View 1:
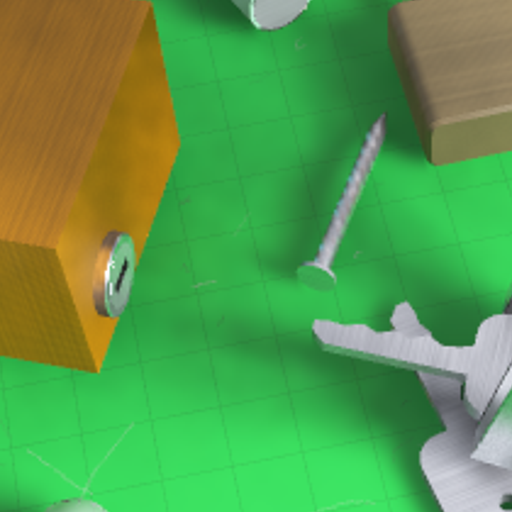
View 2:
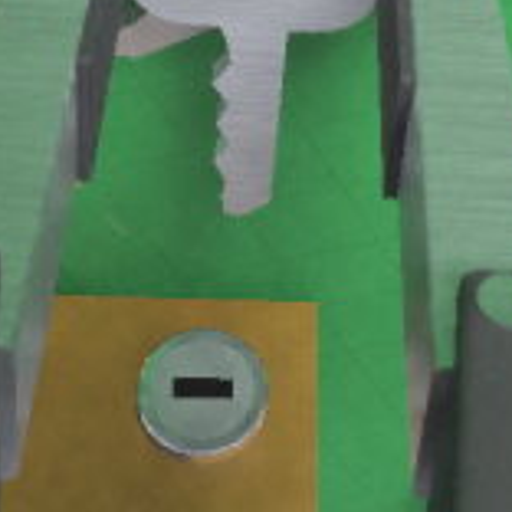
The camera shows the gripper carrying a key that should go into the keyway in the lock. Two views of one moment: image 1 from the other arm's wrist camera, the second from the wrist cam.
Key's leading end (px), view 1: [313, 328]
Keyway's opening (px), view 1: [121, 275]
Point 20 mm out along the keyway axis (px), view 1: [213, 292]
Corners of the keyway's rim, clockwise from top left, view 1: [125, 256], [128, 264], [117, 295], [114, 287]
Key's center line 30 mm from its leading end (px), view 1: [454, 359]
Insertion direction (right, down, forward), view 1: [-0.98, -0.19, 0.11]
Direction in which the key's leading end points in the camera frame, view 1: [-0.97, -0.22, 0.04]
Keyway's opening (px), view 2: [202, 388]
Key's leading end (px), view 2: [235, 204]
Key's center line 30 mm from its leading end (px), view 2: [248, 35]
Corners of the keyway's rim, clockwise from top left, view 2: [173, 377], [233, 378], [232, 399], [171, 398]
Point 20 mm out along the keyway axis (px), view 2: [207, 317]
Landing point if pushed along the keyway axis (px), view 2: [221, 367]
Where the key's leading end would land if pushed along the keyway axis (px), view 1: [120, 293]
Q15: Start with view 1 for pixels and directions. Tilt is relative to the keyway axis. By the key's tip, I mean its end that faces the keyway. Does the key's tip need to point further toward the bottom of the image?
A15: Yes
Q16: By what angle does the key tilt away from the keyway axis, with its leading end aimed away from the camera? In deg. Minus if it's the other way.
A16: -4
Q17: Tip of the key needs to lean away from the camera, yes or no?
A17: Yes
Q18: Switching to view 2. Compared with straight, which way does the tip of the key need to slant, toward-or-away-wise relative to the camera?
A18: Away from the camera
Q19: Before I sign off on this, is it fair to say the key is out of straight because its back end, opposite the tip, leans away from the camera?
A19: Yes
